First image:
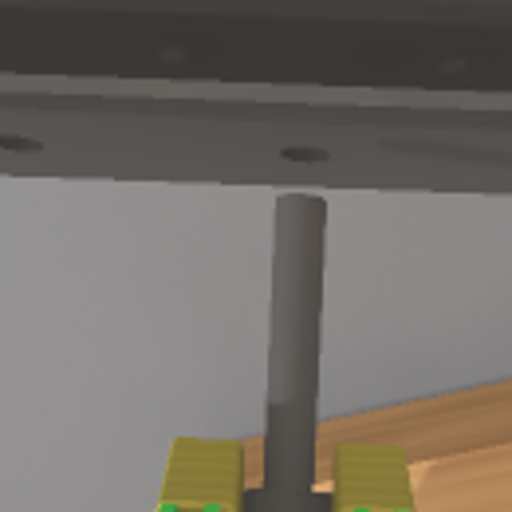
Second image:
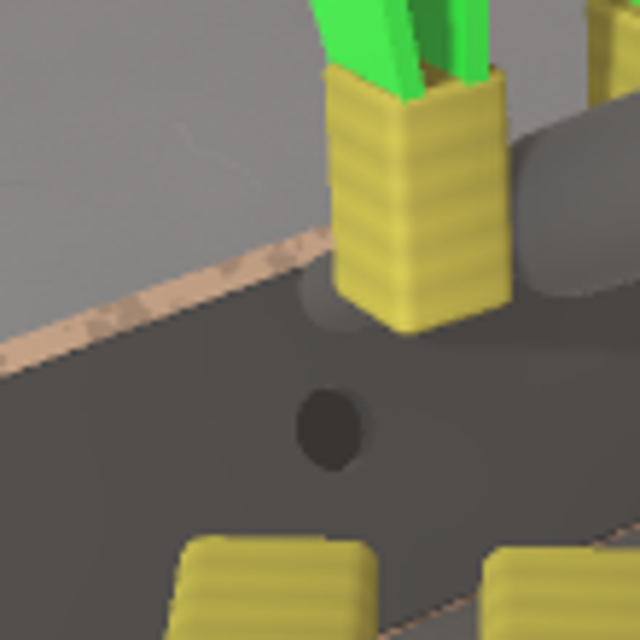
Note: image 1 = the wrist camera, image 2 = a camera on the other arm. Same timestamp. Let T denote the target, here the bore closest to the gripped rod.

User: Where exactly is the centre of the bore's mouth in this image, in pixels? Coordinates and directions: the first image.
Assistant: (305, 154)
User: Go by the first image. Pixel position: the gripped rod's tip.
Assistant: (301, 200)
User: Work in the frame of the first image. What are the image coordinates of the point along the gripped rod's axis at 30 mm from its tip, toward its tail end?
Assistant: (289, 463)
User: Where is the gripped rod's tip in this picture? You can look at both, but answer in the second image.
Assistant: (337, 291)
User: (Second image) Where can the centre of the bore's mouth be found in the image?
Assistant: (335, 428)
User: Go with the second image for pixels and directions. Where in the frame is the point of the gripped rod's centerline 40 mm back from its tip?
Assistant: (611, 195)
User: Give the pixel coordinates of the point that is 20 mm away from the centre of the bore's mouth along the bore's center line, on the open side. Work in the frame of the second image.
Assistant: (459, 399)
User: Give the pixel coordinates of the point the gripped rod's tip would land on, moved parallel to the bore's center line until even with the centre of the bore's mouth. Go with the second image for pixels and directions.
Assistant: (292, 306)
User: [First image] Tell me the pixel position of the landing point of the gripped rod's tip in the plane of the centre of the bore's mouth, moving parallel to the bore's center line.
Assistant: (303, 130)
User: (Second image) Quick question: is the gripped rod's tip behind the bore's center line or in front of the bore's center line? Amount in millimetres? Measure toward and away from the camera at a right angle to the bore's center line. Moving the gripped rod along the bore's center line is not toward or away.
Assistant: In front, 0.7 mm
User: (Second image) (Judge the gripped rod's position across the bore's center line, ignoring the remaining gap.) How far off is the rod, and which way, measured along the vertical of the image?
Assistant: 9.6 mm toward the top
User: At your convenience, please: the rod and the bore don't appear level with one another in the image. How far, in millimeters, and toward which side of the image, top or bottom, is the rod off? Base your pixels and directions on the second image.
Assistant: Toward the top, 9.6 mm
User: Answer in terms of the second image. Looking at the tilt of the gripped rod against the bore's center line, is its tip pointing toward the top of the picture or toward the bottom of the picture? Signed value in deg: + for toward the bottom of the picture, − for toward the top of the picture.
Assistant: 1
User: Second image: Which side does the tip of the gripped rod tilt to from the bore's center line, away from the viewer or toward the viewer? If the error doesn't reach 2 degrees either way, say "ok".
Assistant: ok
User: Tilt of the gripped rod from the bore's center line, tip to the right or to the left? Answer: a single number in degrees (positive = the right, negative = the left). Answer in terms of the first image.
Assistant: 1
